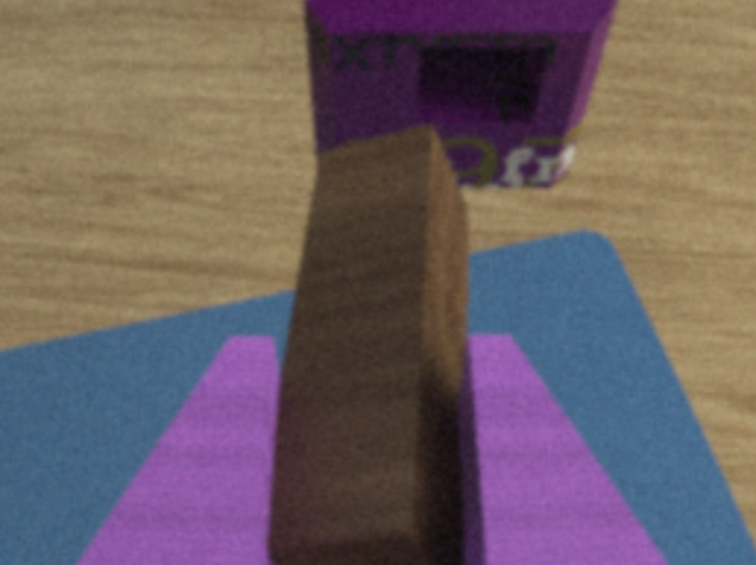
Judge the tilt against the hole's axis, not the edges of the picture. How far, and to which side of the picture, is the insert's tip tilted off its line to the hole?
4° to the right
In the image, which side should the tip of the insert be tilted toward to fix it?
Left
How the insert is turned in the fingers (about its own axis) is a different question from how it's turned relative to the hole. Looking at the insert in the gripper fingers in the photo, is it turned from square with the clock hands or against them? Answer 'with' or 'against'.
against
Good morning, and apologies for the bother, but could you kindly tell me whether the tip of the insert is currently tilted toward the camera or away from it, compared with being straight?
Away
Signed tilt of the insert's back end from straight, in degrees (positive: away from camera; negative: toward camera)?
-18°
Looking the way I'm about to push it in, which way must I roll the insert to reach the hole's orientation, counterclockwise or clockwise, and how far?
Clockwise, 22°.
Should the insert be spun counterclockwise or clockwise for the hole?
Clockwise
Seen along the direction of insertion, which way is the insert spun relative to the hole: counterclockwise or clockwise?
It's spun counterclockwise.
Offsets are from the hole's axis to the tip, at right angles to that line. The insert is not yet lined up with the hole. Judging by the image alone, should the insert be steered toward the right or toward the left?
Toward the right
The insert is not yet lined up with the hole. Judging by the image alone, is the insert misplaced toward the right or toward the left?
Toward the left
